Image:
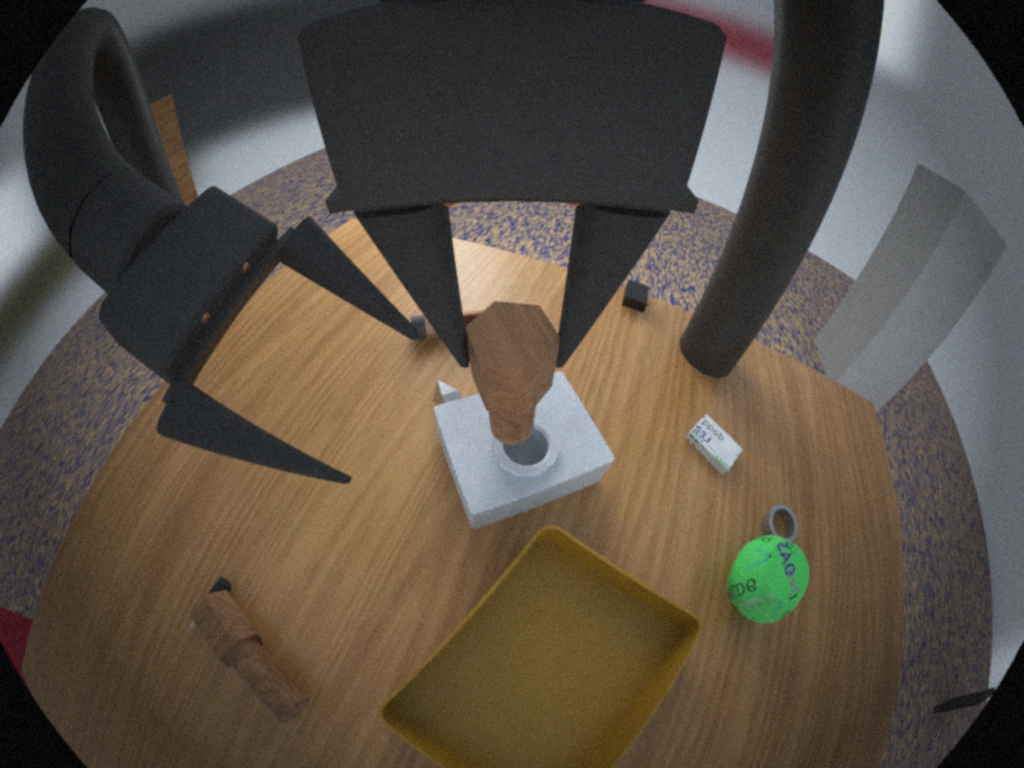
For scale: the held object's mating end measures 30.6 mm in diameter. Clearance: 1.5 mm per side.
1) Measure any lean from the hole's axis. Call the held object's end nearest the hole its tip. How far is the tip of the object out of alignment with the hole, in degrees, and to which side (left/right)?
3 degrees, right

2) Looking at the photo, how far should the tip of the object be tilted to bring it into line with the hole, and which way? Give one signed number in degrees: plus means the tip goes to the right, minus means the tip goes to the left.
-3°

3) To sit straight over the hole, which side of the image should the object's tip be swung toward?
Left

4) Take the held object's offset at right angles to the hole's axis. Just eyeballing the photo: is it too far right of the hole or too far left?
It's too far left.

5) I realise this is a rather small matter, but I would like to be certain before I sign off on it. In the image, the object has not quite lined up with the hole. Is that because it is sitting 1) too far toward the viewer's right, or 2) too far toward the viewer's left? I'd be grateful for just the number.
2

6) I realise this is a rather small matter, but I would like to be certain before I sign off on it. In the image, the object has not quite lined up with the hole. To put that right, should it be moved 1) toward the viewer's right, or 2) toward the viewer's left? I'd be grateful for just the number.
1

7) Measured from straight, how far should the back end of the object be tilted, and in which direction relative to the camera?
7°, away from the camera

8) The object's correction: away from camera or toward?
Toward the camera.

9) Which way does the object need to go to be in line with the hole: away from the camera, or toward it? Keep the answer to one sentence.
It needs to go toward the camera.
